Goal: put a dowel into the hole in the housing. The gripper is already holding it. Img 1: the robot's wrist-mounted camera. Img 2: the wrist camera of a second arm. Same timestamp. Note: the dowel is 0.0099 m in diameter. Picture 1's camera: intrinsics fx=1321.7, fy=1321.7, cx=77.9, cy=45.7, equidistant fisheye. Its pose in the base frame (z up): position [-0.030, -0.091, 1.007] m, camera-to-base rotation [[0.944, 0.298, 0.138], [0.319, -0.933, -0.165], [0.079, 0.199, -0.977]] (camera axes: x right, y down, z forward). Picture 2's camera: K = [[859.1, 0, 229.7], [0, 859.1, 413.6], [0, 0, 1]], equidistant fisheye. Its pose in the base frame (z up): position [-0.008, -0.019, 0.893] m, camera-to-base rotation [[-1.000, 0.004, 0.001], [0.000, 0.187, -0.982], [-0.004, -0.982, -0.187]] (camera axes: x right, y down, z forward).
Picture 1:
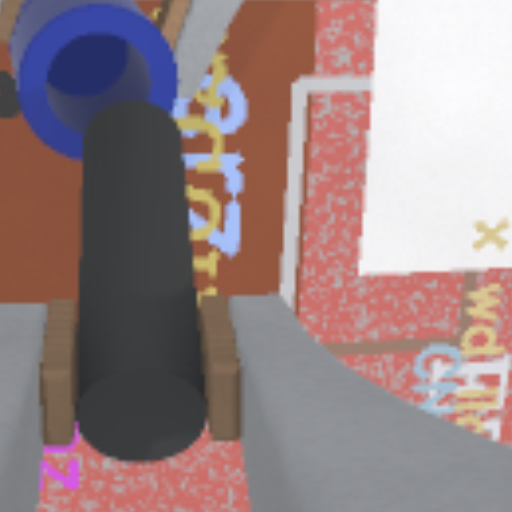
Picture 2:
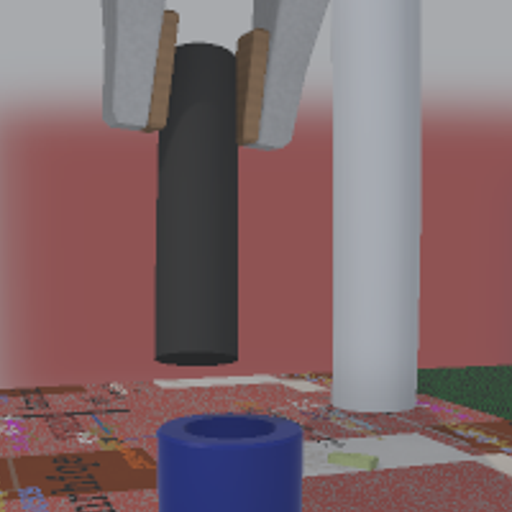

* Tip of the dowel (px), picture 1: [132, 143]
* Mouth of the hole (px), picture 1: [98, 84]
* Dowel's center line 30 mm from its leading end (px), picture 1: [138, 337]
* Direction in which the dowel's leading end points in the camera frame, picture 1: [0.02, -0.46, 0.89]
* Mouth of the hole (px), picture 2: [230, 427]
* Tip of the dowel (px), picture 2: [196, 359]
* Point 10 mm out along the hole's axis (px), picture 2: [230, 341]
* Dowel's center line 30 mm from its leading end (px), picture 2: [197, 126]
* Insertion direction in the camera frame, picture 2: [0.00, 0.98, 0.21]
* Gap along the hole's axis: 7.4 mm
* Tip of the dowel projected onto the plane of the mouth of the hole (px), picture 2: [196, 421]
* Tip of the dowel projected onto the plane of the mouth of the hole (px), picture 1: [124, 125]
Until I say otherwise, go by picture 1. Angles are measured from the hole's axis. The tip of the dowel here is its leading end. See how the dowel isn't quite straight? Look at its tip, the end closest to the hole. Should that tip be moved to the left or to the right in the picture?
Left
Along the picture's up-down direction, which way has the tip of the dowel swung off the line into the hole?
Upward
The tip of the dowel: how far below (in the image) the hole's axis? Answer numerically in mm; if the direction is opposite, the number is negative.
4.5
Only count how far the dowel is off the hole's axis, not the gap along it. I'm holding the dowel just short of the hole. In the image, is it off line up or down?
down
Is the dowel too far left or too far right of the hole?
right
